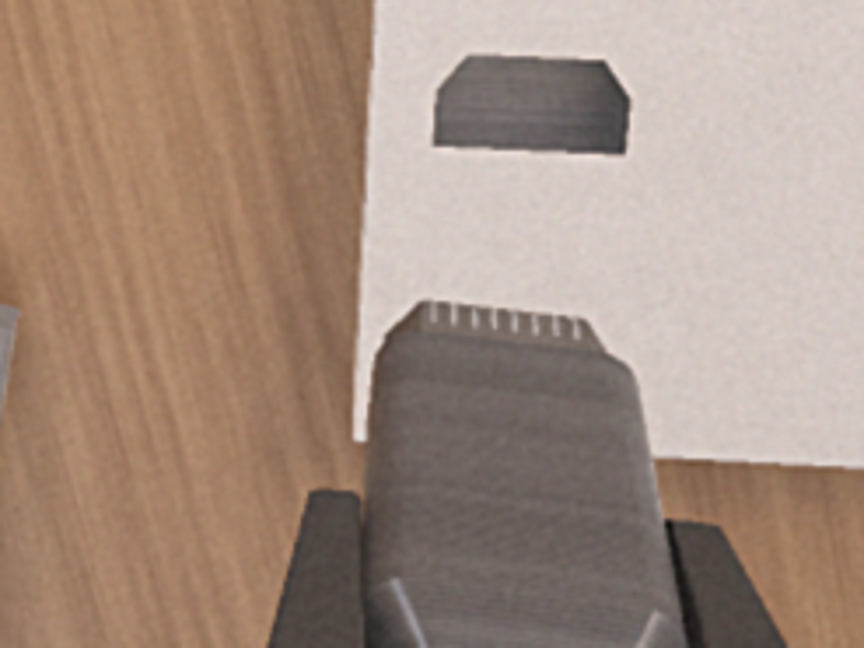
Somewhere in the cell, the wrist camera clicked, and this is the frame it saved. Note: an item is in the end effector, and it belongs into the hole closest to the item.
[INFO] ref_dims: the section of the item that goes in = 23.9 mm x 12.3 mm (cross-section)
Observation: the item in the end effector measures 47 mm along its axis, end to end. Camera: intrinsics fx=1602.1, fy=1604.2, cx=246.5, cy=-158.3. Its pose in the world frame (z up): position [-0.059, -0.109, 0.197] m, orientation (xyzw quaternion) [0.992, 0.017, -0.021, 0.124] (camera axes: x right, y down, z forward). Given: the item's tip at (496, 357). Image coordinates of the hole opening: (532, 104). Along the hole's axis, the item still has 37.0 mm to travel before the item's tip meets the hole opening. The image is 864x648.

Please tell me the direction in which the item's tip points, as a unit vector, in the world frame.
[0.06, 0.09, -0.99]
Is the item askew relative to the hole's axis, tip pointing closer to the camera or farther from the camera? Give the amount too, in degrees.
4 degrees closer
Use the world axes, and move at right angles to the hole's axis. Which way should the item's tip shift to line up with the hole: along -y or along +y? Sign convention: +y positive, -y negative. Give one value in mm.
+12.6
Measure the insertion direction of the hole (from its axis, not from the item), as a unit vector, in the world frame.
[0.00, 0.00, -1.00]
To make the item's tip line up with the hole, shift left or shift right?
Right
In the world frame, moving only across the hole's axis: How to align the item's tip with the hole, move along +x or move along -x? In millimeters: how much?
7.4 mm +x
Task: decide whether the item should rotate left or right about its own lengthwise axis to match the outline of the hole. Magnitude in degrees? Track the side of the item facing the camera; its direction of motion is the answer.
2 degrees left
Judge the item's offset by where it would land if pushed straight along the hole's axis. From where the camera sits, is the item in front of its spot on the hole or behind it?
behind
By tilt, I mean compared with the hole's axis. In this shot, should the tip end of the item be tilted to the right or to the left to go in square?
It should be tilted to the left.
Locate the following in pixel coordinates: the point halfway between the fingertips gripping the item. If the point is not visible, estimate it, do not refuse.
(504, 552)
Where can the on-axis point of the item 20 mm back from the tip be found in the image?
(504, 493)
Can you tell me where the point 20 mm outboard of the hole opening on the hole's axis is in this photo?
(555, 176)
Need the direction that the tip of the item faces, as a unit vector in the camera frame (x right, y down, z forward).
[0.11, -0.33, 0.94]
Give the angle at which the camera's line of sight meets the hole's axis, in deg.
24
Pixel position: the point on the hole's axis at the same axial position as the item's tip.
(578, 251)
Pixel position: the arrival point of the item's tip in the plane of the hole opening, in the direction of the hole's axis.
(466, 194)
